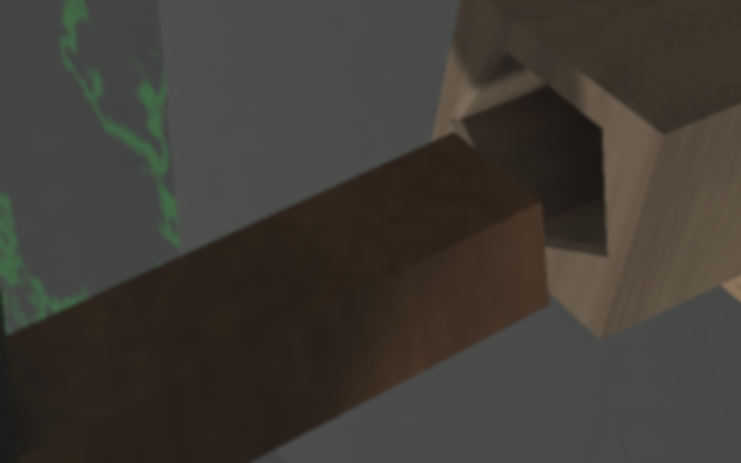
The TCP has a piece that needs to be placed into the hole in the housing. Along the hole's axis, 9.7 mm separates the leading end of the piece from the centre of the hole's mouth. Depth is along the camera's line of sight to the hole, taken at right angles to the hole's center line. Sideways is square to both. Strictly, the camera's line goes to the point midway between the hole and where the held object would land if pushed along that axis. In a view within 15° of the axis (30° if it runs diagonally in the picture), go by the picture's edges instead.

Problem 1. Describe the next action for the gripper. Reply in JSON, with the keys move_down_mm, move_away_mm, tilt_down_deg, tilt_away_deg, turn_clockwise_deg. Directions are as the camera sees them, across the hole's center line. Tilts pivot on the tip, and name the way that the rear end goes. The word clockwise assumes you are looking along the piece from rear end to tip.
{"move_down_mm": -3.7, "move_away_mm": 2.6, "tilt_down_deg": -3, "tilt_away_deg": 1, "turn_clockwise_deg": 0}

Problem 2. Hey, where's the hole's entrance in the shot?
(530,157)

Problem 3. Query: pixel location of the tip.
(483,222)

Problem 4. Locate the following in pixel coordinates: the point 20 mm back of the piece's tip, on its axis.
(307,309)

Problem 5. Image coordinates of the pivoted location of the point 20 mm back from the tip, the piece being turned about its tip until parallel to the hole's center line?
(299,297)

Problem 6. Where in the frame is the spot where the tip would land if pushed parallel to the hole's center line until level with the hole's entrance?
(566,189)
